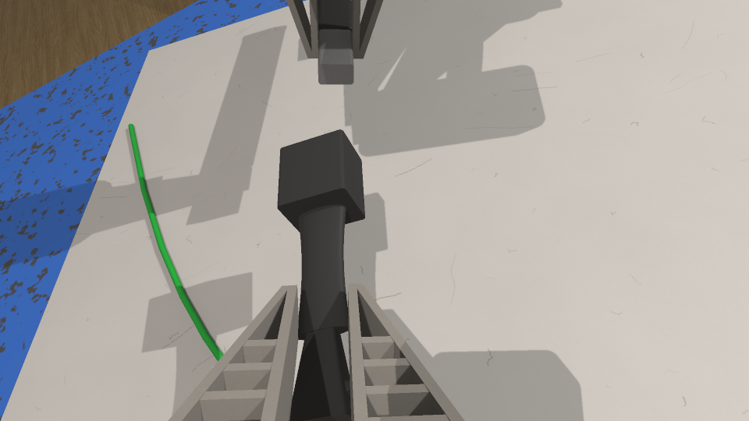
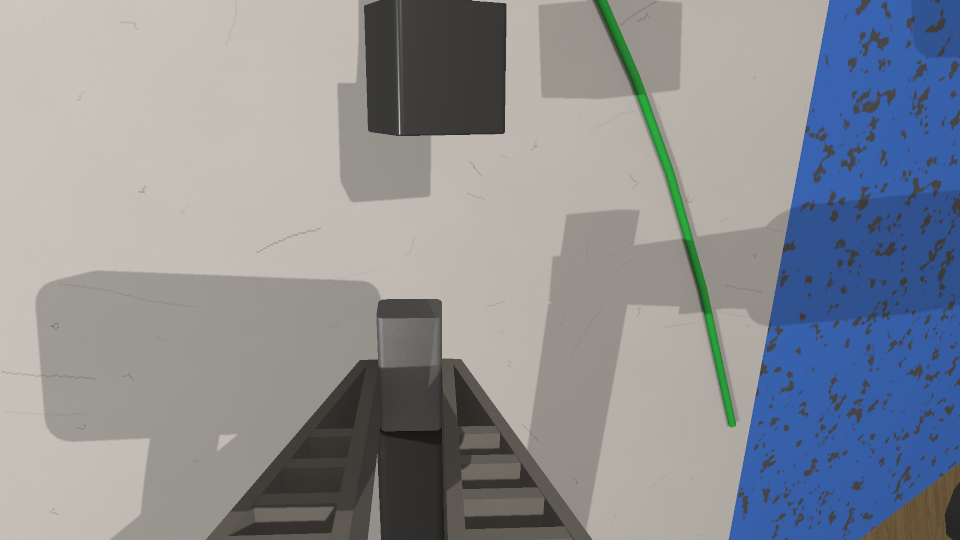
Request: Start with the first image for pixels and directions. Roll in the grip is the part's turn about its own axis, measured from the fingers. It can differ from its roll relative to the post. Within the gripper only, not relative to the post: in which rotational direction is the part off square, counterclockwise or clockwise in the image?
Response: Counterclockwise
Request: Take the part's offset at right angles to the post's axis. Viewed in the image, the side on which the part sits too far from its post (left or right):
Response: Left
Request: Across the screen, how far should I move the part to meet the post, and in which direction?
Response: 5 mm to the right
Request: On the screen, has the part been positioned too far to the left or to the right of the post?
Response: It has been positioned too far to the left.
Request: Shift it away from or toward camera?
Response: Toward
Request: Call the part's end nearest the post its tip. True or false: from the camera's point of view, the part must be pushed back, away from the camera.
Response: False
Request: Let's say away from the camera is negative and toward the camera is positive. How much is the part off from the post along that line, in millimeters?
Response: -10 mm
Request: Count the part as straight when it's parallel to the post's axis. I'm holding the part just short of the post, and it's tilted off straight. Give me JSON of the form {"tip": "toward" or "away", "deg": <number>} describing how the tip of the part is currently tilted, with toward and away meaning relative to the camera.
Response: {"tip": "toward", "deg": 10}
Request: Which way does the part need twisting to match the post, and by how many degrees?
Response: Clockwise, 23°
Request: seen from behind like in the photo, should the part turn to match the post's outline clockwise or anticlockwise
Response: clockwise
